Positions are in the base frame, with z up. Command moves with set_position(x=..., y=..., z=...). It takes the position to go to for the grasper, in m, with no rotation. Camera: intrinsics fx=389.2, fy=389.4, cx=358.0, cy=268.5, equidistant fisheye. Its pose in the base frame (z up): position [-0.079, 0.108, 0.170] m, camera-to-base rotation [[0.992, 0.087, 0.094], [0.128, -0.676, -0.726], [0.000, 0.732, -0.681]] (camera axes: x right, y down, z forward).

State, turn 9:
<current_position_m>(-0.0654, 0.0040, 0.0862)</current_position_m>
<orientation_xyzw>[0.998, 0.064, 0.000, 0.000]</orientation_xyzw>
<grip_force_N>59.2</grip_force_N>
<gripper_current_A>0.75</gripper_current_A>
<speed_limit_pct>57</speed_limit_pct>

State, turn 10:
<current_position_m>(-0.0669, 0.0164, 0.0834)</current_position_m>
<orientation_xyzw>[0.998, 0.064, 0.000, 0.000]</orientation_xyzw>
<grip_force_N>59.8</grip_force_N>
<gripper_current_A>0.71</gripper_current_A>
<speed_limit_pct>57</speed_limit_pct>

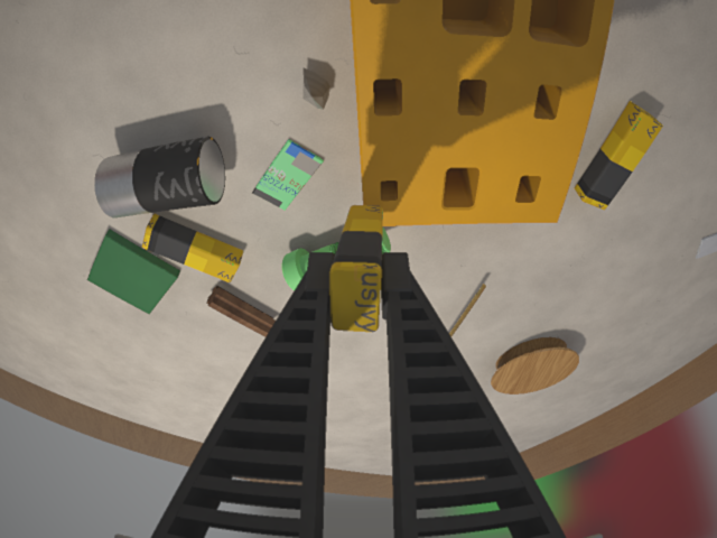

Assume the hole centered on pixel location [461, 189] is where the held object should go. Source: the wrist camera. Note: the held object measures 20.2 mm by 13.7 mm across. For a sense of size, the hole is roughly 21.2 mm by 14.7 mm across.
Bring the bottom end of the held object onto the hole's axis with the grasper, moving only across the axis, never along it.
set_position(x=-0.0278, y=0.0336, z=0.0834)
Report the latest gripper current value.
0.71 A
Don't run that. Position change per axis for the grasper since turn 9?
(-0.0015, 0.0124, -0.0028)
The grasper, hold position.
set_position(x=-0.0669, y=0.0164, z=0.0834)
